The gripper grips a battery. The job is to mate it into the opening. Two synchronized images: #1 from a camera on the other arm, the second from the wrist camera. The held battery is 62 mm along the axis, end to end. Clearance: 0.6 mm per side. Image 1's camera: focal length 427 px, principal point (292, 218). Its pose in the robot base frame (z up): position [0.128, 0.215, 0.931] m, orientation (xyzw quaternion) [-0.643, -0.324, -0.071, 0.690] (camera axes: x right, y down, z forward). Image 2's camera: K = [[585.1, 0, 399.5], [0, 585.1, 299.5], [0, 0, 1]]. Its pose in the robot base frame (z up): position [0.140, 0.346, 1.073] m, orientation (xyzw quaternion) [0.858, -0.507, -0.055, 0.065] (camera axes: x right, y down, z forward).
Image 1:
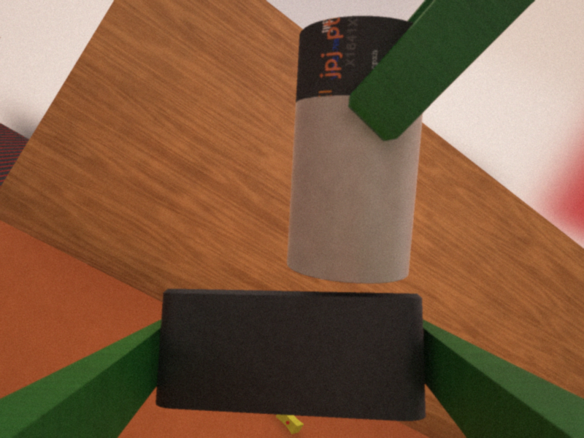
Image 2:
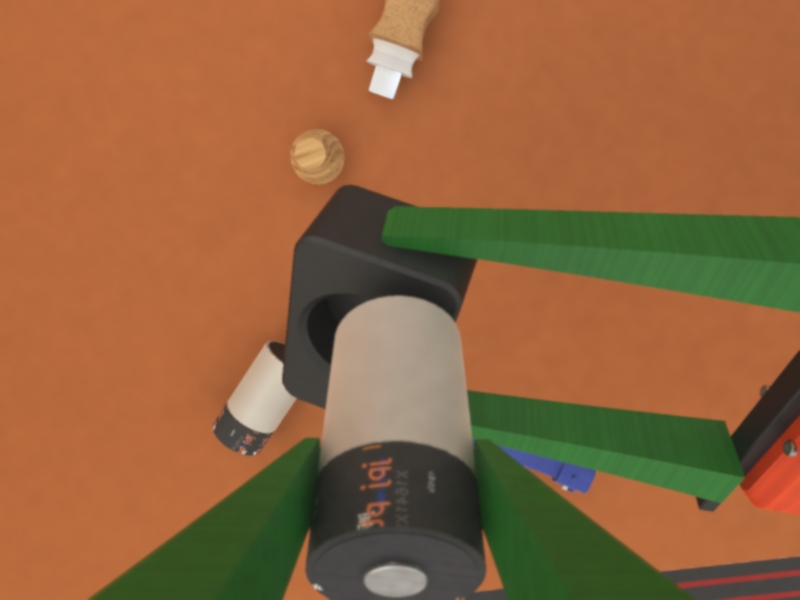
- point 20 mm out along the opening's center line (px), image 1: (303, 225)
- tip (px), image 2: (397, 343)
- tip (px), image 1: (346, 268)
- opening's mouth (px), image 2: (359, 345)
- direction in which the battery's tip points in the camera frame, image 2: [0.00, -0.63, 0.77]
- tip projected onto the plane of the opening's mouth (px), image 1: (346, 292)
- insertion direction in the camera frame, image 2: [0.29, -0.61, 0.73]
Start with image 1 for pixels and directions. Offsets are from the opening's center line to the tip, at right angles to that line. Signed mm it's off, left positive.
-13 mm
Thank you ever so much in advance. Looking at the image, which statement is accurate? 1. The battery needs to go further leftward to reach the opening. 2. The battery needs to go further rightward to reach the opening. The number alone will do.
1
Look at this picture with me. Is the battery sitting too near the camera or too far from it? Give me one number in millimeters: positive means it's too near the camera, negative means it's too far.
+12 mm
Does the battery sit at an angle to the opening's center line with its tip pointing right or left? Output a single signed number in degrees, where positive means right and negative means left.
-3.3
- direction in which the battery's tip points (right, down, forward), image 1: [-0.06, 0.99, 0.12]
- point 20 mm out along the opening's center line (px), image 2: (333, 397)
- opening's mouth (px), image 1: (302, 291)
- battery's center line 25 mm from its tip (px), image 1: (353, 177)
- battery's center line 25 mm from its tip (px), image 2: (397, 419)
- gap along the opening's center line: 6 mm
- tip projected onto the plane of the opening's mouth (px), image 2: (404, 327)
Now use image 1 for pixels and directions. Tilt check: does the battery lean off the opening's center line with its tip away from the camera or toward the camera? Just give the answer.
away
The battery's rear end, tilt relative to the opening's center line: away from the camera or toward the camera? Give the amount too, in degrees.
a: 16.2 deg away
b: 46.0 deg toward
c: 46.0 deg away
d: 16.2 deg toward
d
